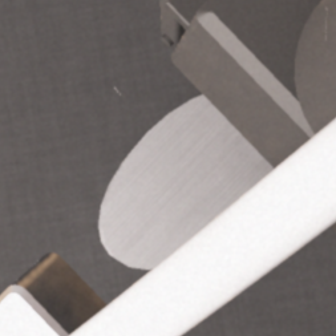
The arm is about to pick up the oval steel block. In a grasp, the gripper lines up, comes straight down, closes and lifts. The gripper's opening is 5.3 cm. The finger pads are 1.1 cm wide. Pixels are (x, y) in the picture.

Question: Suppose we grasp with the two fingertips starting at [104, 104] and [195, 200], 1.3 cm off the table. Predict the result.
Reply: A finger hits the oval steel block on the way in.
